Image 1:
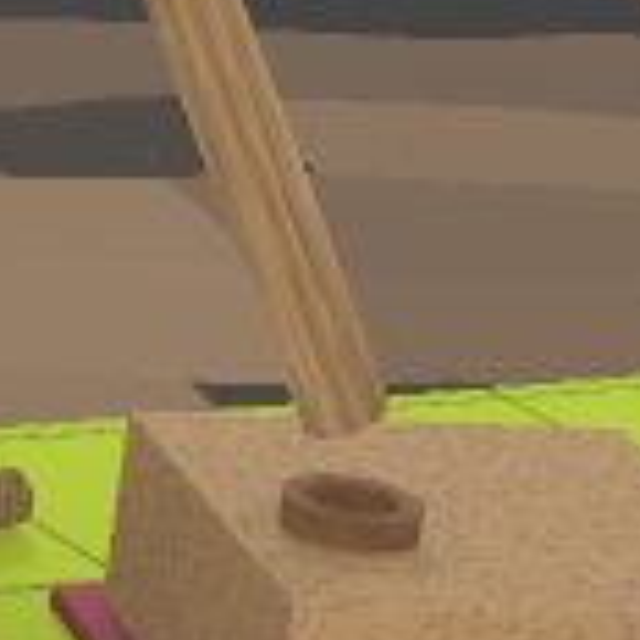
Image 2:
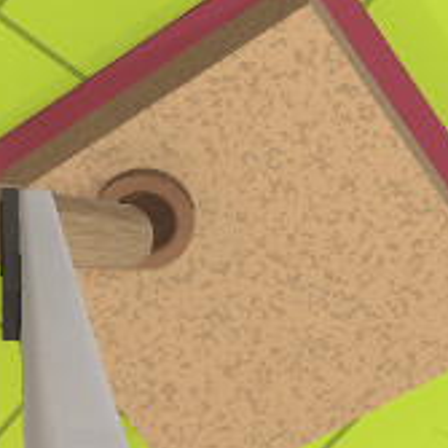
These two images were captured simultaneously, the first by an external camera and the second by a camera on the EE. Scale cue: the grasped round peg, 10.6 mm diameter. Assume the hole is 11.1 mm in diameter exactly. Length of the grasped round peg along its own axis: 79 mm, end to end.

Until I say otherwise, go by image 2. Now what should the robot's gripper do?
Swing the grasped round peg's rear end 19° right and 21° farther from the camera, pivoting on its tip. Shift the grasped round peg 2.9 mm right and 1.2 mm farther from the camera. Then guide it straight in.
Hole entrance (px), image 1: (353, 498)
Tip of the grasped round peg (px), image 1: (346, 416)
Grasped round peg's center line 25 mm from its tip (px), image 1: (279, 233)
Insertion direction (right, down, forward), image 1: [-0.11, 0.95, 0.29]
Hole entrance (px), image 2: (142, 223)
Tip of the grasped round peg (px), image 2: (122, 236)
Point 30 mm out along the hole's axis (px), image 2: (128, 297)
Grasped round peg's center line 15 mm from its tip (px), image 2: (88, 233)
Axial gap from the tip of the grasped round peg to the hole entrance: 10.5 mm
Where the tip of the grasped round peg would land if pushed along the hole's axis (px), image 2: (127, 213)
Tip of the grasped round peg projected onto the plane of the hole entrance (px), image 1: (333, 500)
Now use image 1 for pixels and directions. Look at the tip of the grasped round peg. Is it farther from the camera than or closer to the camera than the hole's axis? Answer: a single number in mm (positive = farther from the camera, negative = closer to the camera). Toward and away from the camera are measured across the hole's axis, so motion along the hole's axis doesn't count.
-2.1
